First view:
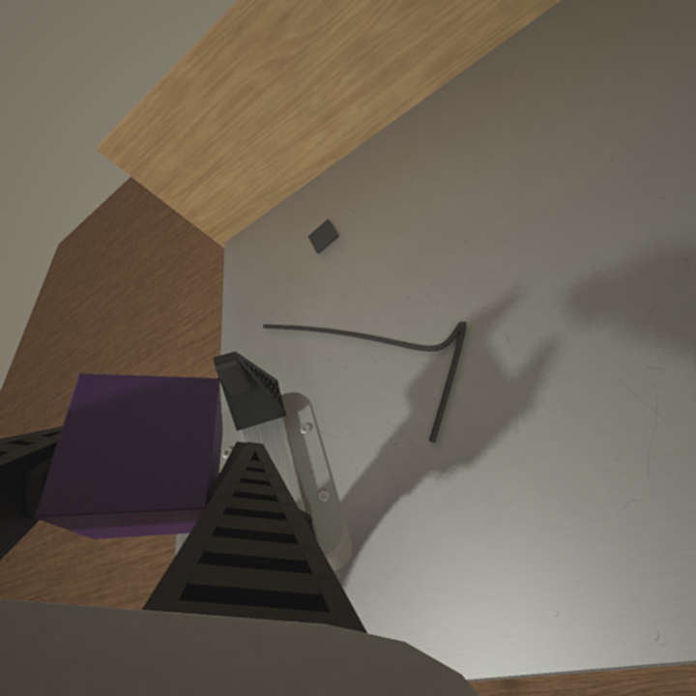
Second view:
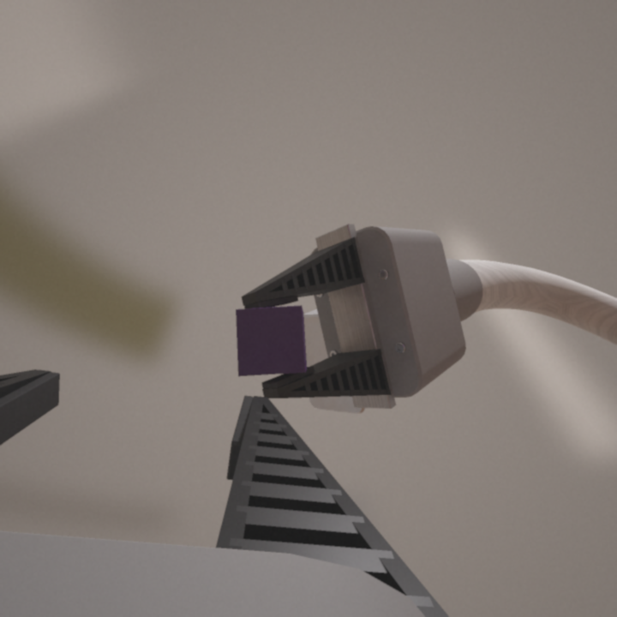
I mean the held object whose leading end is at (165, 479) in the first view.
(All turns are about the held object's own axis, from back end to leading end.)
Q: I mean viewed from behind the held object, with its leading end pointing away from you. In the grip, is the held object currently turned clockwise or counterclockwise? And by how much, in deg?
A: Counterclockwise, 9.4°
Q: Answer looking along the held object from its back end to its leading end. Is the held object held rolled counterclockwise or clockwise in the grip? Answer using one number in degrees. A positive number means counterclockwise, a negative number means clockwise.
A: +9.4
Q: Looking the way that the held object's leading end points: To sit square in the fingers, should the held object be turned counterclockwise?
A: No
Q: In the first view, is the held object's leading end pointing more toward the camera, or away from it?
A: Away
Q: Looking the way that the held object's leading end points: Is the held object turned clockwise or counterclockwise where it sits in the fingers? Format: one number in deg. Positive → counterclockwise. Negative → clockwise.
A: +9.4
